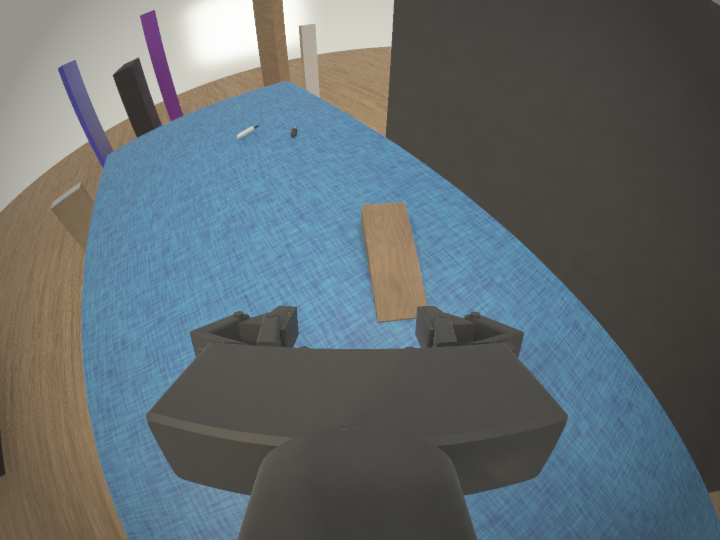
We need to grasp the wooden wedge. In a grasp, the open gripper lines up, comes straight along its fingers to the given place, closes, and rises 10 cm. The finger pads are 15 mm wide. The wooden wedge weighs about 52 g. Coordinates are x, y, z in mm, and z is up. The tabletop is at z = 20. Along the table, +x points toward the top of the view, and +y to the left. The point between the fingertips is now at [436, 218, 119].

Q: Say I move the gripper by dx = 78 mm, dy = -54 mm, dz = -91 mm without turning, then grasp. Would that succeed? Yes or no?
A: No
